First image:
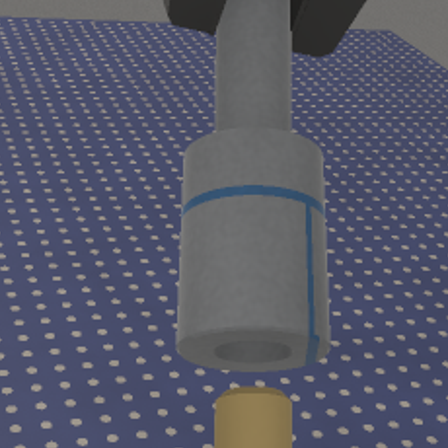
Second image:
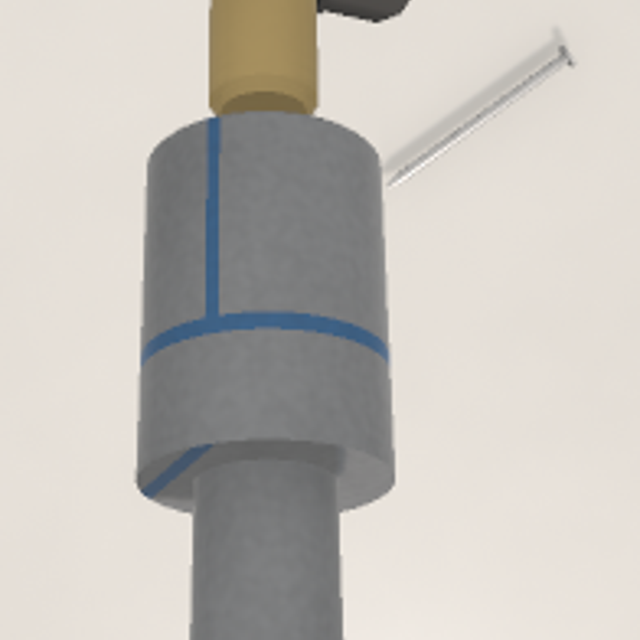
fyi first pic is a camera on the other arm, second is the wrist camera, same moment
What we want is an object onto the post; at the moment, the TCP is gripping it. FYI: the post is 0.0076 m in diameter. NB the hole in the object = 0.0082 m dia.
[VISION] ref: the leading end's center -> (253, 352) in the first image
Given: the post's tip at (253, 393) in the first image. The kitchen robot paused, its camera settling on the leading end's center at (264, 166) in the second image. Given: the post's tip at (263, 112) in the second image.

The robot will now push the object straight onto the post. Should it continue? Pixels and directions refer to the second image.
Yes. It's lined up and straight, so push it straight on.
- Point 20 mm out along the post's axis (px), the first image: (253, 206)
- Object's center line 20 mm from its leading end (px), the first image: (253, 172)
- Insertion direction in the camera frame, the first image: [0.00, 0.84, -0.54]
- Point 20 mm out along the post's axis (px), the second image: (265, 392)
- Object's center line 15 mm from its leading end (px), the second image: (265, 378)
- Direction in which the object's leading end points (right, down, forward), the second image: [-0.01, -0.84, 0.54]
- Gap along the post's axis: 4.1 mm
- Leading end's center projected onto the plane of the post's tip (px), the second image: (263, 112)
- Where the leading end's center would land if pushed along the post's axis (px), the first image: (253, 393)
